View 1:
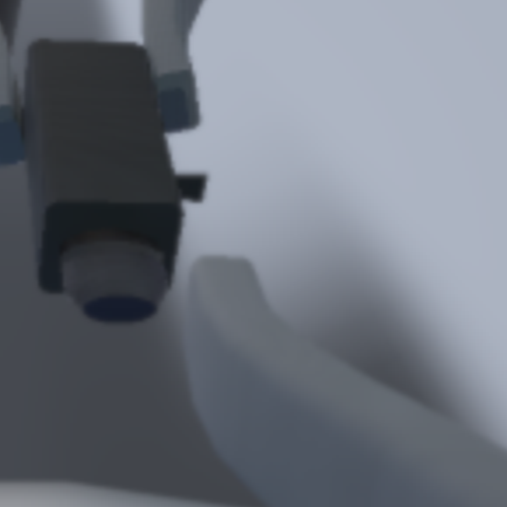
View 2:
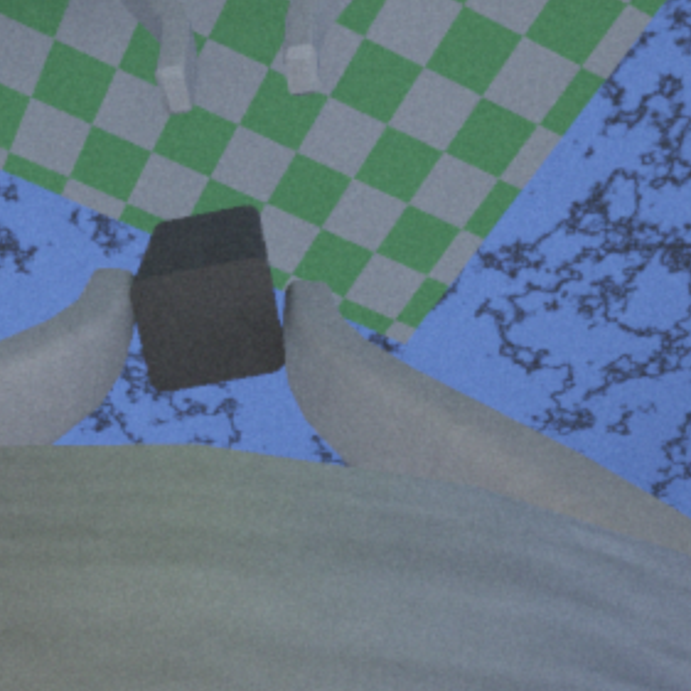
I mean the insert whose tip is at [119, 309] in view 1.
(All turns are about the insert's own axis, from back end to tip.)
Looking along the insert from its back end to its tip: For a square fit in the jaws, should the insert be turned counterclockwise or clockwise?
clockwise

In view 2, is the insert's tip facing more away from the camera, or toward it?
away

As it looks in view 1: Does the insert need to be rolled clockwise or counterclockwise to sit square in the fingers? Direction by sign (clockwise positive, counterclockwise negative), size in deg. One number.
-15

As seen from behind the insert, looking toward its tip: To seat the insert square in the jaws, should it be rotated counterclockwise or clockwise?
clockwise

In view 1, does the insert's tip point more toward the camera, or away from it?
toward
